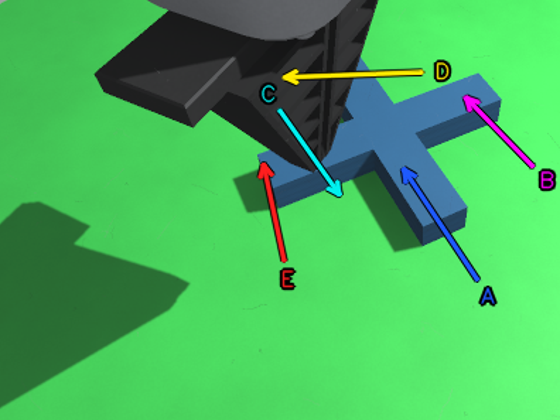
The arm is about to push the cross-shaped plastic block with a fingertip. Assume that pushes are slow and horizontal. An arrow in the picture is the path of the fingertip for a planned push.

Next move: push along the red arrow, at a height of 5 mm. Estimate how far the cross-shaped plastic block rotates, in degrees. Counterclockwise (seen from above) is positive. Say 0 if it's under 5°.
-24

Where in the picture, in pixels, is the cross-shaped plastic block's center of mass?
(384, 136)

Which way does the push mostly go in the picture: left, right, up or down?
up

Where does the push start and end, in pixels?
From (284, 260) to (263, 164)
